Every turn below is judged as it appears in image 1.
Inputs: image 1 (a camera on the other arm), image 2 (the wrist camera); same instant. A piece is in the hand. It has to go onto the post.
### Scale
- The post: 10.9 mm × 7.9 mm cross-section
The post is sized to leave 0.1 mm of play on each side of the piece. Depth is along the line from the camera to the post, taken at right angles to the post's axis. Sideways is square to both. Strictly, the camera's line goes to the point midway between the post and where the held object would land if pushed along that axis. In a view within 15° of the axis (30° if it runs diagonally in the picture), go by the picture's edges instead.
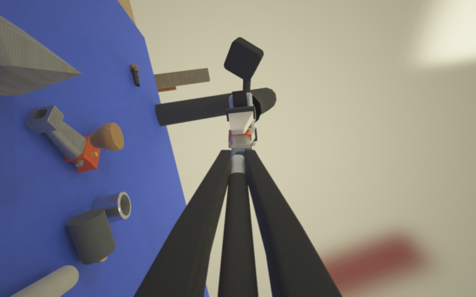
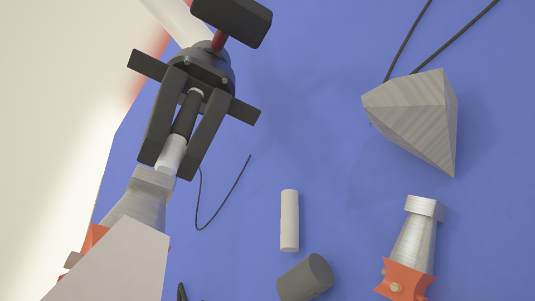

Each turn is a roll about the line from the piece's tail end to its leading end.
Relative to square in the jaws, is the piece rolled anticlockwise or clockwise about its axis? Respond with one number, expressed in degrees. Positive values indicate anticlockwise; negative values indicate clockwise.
-7
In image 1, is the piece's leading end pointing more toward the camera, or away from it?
Toward
